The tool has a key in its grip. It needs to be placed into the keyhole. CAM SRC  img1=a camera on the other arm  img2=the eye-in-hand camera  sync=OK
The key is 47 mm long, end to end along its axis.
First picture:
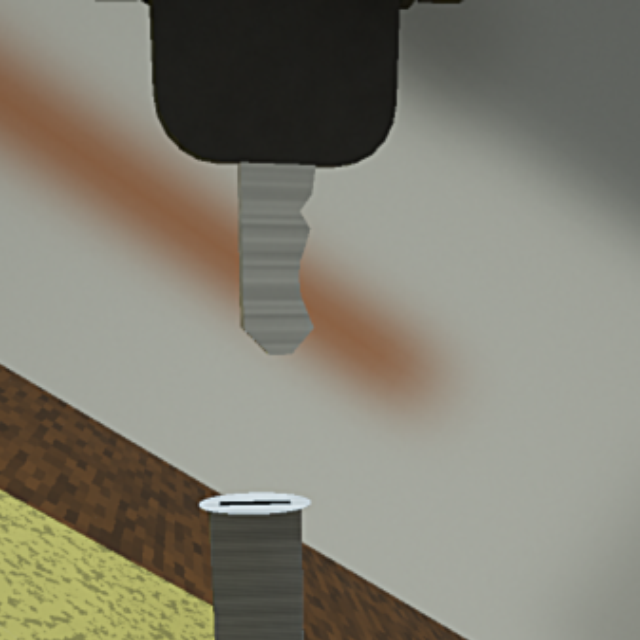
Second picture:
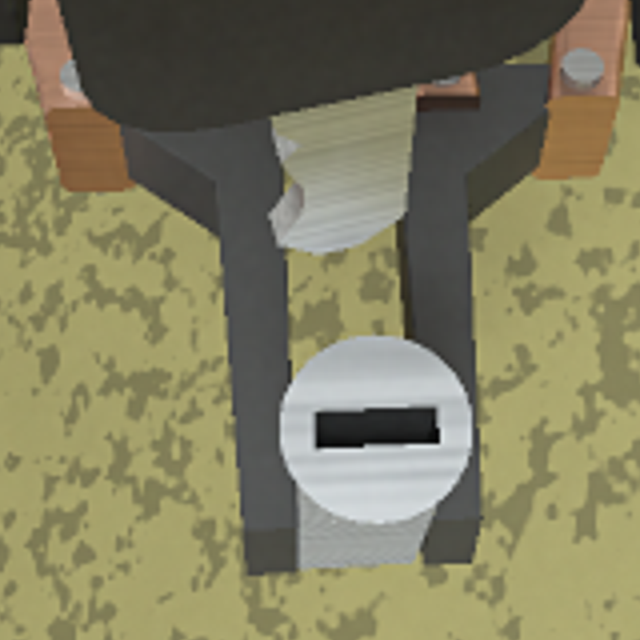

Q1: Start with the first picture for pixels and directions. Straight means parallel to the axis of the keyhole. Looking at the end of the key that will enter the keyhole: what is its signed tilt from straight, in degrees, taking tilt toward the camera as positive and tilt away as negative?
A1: -4°
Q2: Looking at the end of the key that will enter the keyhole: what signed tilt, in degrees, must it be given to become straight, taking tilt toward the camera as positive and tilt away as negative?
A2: 4°
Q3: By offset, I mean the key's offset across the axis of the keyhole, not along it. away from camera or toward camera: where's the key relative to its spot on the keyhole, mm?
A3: toward camera, 8.2 mm
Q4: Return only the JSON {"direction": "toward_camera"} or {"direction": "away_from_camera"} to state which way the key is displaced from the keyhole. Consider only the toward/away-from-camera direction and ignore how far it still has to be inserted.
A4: {"direction": "toward_camera"}
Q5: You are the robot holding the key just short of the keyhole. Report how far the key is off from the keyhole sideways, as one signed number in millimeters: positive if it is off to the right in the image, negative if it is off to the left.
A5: +3.4 mm
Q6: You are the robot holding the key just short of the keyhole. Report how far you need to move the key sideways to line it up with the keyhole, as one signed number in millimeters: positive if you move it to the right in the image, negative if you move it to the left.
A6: -3.4 mm
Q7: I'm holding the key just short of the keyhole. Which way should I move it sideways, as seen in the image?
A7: Left.
